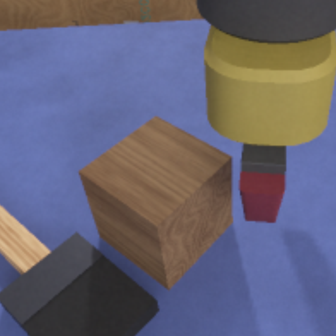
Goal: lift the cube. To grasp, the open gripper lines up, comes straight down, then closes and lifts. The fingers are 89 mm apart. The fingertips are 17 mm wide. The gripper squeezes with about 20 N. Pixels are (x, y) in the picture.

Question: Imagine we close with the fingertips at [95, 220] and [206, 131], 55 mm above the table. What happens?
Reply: It's held firmly, and lifts cleanly.
